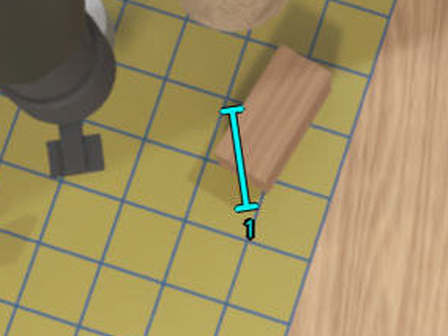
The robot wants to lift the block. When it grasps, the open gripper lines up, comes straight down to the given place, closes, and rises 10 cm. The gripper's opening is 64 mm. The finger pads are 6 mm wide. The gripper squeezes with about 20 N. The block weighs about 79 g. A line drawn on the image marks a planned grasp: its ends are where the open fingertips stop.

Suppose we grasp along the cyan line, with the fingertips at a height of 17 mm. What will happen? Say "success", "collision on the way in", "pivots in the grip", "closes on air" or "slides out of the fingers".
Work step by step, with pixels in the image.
Open fingertips: [232, 110] and [246, 207]
Way in: clear.
The fingers overlap it by 28 mm from their tips.
They meet a corner or a slope.
That's too steep for friction to hold.
Answer: slides out of the fingers
